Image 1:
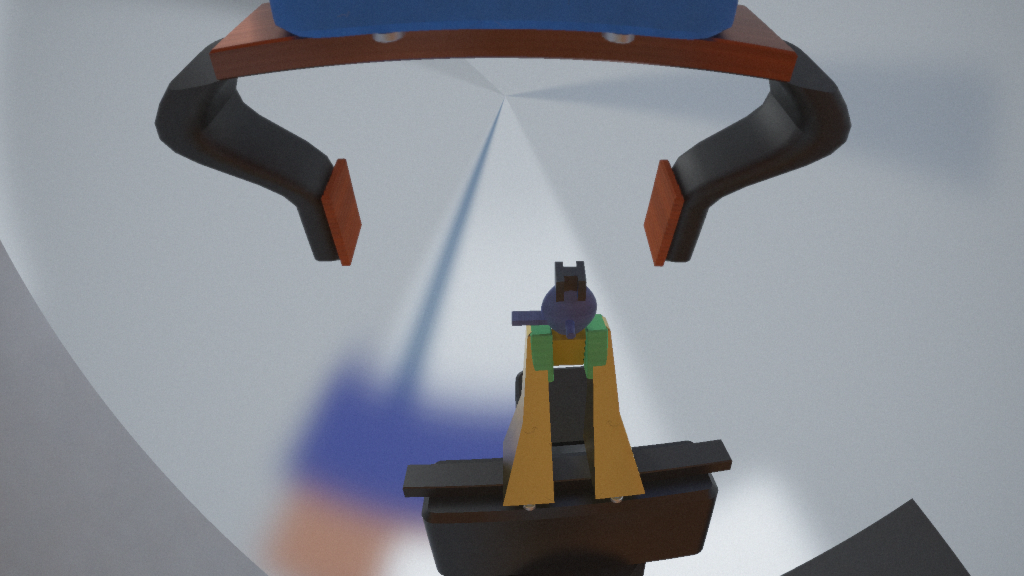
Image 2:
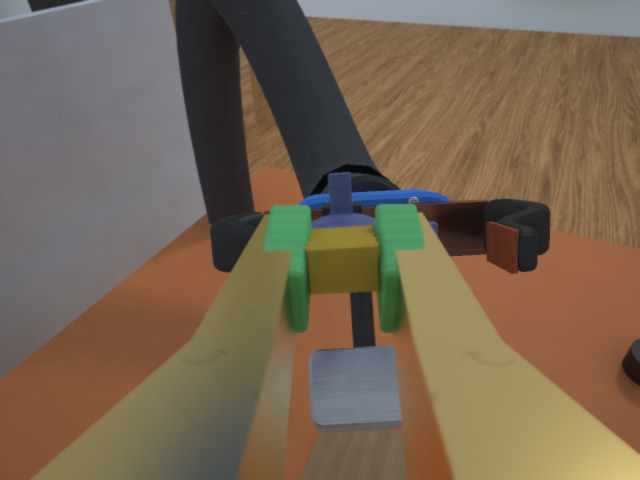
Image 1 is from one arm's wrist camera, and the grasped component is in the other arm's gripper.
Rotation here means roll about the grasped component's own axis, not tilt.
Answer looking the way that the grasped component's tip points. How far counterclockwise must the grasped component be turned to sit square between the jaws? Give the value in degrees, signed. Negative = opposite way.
-3
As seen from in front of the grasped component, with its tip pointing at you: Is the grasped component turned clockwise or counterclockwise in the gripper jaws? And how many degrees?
Clockwise, 3°
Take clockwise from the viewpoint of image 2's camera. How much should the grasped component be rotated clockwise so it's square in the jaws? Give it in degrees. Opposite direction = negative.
+3
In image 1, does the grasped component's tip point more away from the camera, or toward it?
Toward
